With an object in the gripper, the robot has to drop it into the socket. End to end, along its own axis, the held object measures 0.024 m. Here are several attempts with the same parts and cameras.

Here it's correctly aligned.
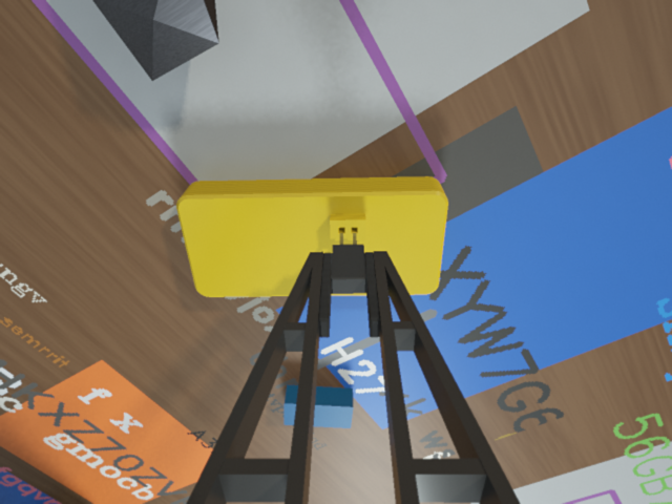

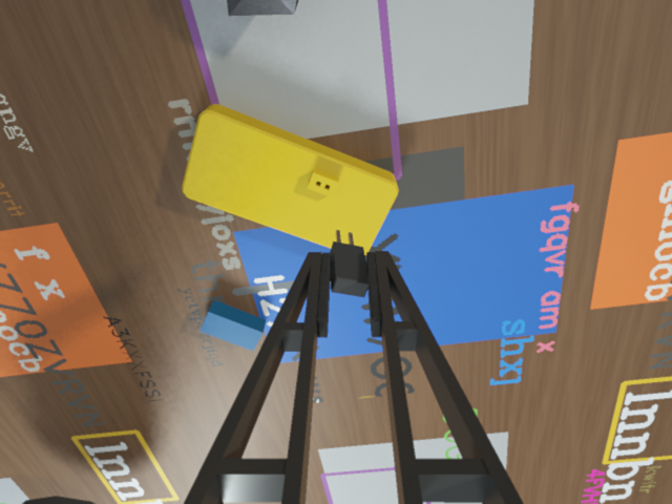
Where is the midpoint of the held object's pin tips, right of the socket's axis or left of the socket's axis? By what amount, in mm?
7 mm right

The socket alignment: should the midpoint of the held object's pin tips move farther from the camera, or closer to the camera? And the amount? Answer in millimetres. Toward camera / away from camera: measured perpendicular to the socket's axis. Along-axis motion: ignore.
4 mm farther

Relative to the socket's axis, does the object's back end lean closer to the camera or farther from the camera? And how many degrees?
3° farther

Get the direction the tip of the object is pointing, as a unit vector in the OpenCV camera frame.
[-0.05, -0.56, 0.83]

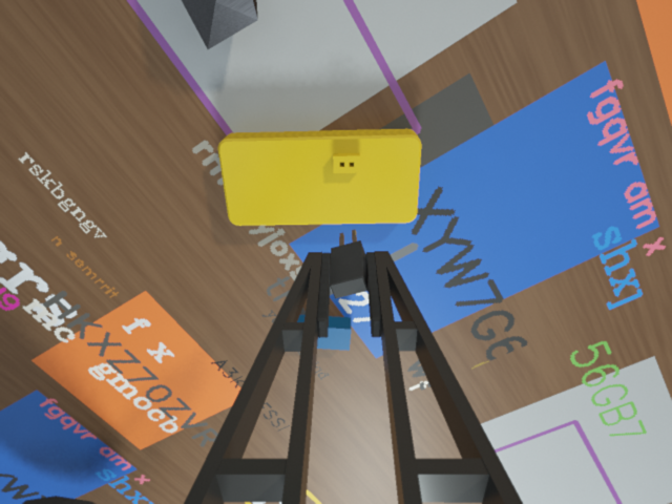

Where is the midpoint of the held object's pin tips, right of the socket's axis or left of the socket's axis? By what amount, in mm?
0 mm

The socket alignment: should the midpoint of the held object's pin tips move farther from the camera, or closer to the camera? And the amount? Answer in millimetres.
4 mm closer

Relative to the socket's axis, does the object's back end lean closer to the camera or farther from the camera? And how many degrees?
6° farther

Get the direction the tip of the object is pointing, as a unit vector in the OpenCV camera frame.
[0.01, -0.56, 0.83]
